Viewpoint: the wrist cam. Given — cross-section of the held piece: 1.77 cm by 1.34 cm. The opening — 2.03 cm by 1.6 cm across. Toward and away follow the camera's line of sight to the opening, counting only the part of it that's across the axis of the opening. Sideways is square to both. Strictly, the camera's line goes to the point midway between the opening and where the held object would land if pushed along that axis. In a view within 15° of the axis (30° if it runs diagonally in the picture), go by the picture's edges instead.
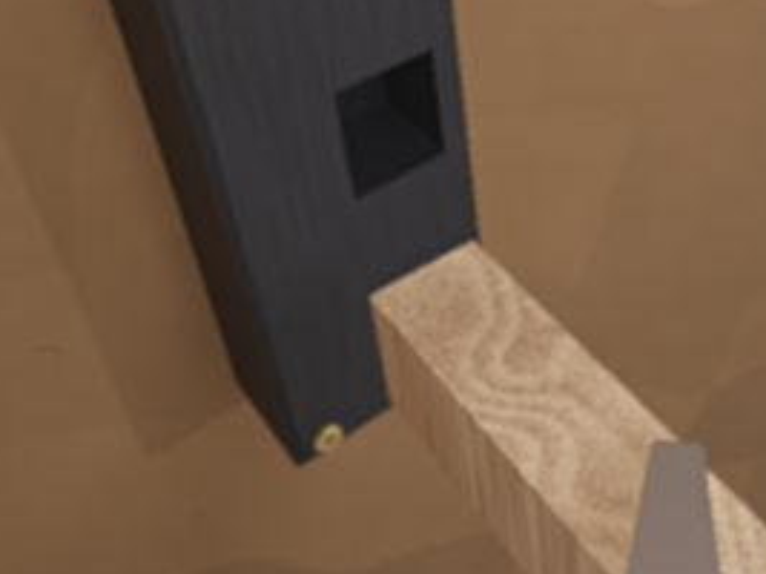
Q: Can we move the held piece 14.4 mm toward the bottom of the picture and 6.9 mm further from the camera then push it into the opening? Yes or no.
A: No. That move goes the wrong way. Tilt the held piece's back end 3° further from the camera, pivoting on its tip. Shift the held piece 14.4 mm toward the top of the picture and 6.9 mm further from the camera. Then guide it straight in.
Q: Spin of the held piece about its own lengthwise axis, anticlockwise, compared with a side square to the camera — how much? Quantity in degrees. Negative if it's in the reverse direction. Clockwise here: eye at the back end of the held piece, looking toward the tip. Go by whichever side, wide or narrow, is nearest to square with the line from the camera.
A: -21
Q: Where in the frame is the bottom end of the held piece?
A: [427, 317]
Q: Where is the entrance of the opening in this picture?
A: [393, 125]
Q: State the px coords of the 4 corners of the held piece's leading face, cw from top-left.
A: [374, 293], [463, 245], [475, 338], [392, 388]
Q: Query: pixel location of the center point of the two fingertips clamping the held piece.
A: [674, 527]
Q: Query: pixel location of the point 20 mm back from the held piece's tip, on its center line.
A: [523, 424]
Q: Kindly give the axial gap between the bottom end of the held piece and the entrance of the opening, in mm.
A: 34.1
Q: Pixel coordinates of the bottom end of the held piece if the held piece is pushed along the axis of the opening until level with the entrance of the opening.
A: [292, 173]
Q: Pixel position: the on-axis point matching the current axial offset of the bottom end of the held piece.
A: [534, 252]
